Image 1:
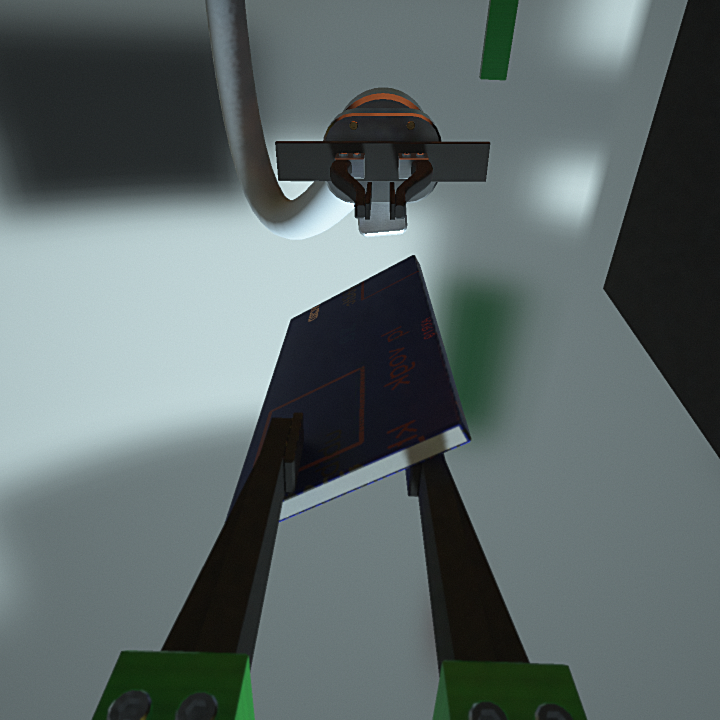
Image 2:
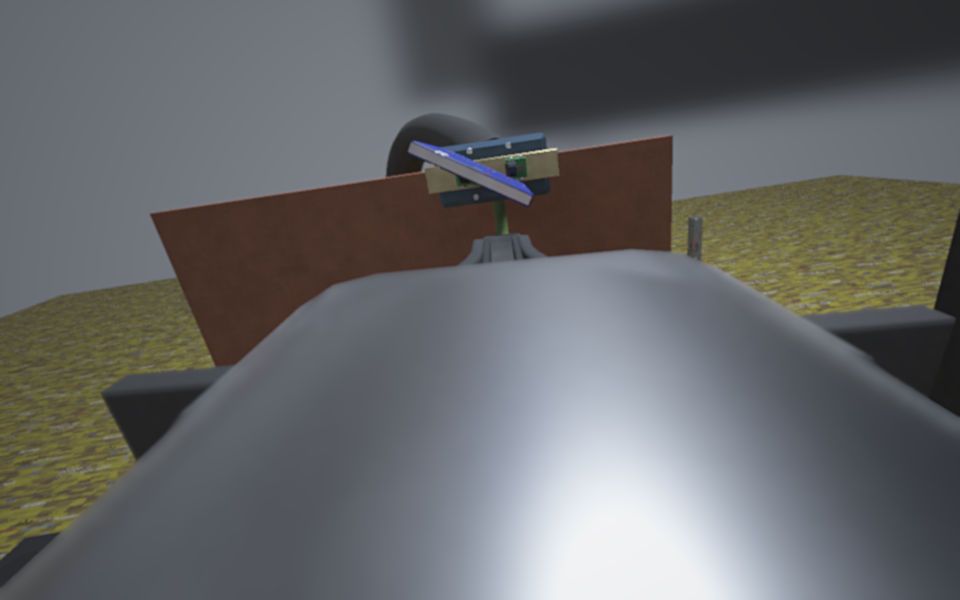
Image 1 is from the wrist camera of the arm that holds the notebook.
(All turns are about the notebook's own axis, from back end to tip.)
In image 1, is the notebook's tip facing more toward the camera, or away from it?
away

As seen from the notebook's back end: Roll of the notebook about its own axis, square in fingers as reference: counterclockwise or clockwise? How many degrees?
counterclockwise, 31°

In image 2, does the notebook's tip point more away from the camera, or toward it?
toward
